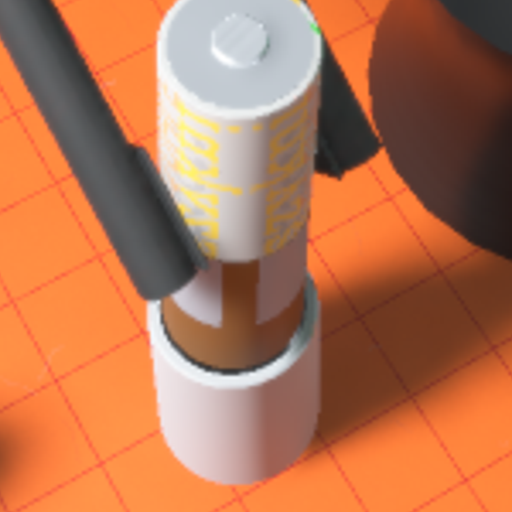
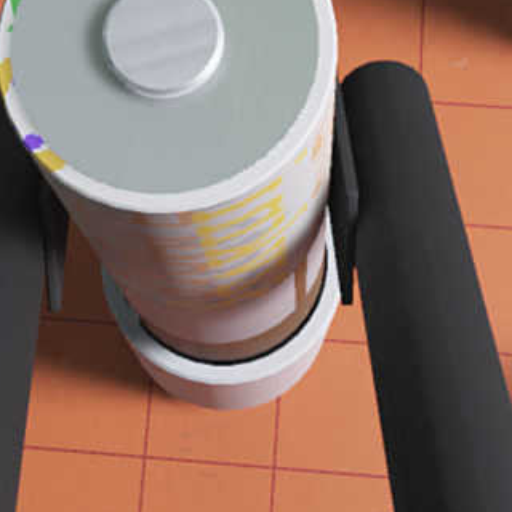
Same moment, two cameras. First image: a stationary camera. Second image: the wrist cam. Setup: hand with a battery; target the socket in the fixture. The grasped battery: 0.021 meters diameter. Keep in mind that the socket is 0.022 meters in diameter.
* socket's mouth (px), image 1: (233, 305)
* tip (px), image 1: (232, 303)
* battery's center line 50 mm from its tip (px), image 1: (237, 126)
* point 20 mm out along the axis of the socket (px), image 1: (229, 240)
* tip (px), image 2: (222, 258)
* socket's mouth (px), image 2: (222, 259)
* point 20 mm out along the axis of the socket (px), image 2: (219, 222)
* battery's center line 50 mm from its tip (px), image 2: (187, 130)
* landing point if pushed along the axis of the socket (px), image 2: (222, 259)
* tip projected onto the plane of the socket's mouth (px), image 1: (233, 304)
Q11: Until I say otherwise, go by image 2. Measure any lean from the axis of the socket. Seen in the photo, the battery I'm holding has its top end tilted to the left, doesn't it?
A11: Yes
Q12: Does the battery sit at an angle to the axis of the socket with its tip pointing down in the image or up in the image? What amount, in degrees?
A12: down, 1°
